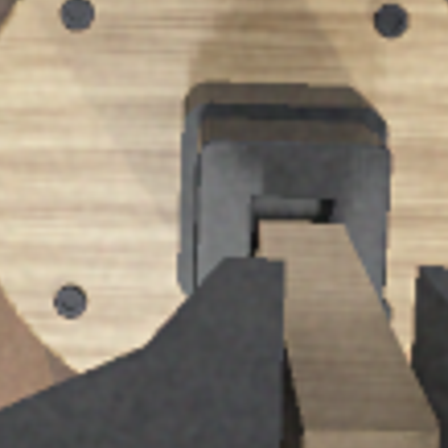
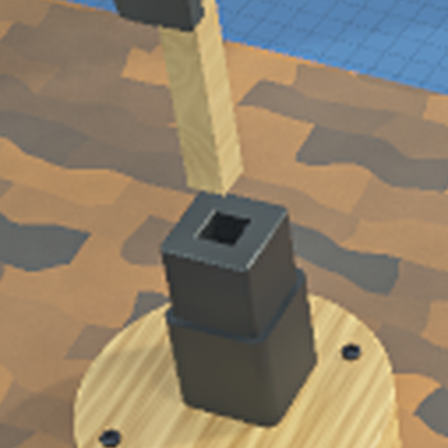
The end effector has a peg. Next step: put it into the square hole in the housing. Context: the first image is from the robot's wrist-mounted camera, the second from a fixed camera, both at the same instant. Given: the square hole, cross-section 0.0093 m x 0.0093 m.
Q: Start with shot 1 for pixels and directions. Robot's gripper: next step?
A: It's lined up and straight, so slide it straight in.

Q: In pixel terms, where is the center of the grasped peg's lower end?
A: [298, 263]

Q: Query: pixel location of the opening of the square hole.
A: [291, 238]

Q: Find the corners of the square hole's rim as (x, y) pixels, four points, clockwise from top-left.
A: [253, 197], [332, 200], [329, 278], [250, 275]

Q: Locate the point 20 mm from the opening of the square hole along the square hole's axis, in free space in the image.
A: [301, 273]

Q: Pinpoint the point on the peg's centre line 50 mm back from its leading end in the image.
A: [336, 386]

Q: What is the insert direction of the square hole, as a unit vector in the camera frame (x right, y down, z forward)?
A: [0.10, -0.18, 0.98]

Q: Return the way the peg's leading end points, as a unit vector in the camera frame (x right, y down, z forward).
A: [0.10, -0.18, 0.98]

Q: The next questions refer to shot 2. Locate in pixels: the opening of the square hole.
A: [223, 227]

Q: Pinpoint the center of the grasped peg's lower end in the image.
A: [215, 179]

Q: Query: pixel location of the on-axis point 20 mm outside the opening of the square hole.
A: [212, 160]

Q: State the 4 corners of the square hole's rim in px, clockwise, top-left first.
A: [215, 210], [251, 218], [232, 245], [196, 236]

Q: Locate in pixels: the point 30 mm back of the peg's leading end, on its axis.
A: [197, 72]

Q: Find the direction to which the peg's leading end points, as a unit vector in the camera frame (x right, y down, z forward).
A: [0.07, 0.75, 0.66]

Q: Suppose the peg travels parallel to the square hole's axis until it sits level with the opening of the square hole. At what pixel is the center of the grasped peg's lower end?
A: [224, 227]

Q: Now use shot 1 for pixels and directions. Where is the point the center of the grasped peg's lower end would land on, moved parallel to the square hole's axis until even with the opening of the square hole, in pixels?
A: [291, 238]
